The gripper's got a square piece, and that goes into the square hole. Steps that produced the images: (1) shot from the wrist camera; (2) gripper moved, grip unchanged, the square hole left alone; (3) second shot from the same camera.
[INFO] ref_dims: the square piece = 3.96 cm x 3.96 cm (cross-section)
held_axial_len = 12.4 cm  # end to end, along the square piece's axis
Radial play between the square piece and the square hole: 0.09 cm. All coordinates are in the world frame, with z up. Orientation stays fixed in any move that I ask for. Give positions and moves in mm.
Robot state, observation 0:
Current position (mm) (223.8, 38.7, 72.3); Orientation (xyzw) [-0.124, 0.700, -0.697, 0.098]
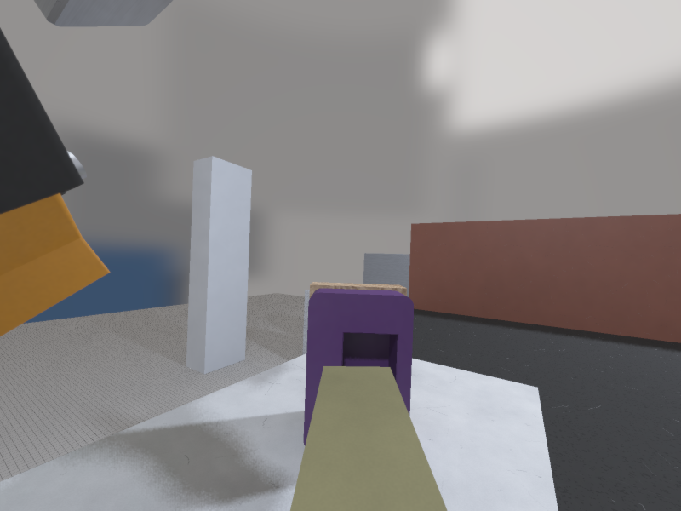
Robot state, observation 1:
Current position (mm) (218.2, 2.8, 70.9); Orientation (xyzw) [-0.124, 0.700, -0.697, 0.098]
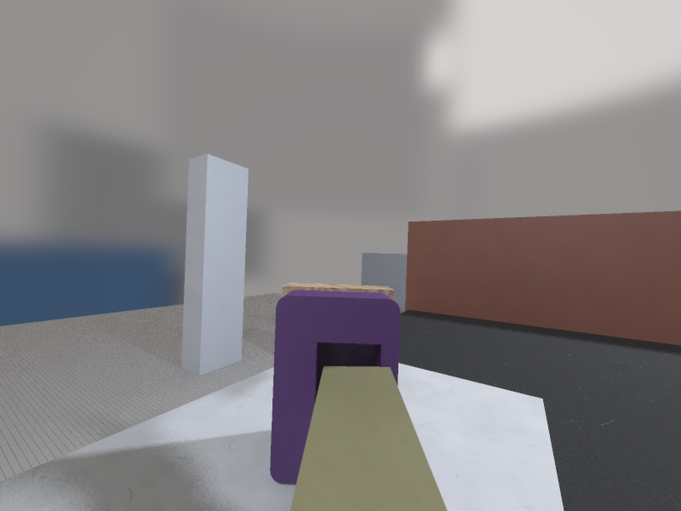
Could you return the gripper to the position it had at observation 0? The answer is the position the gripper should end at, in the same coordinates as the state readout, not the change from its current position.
(223.8, 38.7, 72.3)
